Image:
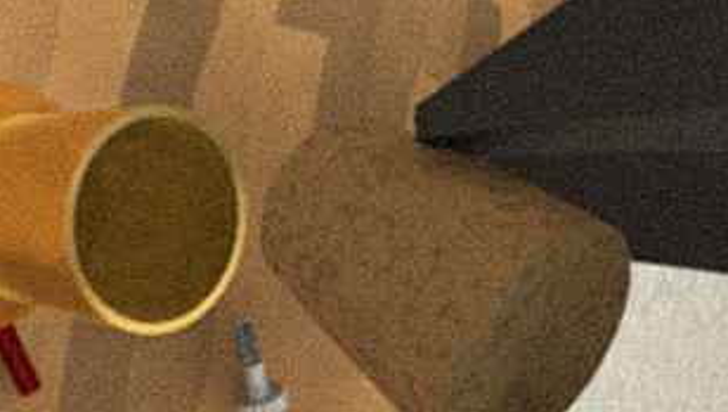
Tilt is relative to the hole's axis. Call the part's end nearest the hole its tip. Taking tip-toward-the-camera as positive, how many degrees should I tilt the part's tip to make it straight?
5 degrees
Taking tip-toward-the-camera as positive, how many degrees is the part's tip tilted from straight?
-5 degrees
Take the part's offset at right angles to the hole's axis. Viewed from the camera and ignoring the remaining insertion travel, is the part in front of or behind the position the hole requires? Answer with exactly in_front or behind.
behind
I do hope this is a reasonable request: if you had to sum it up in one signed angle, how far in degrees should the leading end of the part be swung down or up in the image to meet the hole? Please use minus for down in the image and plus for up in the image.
-21°
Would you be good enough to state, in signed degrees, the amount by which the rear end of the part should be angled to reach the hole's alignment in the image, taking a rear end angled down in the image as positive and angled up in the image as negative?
-21°
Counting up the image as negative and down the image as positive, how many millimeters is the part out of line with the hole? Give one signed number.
-5 mm
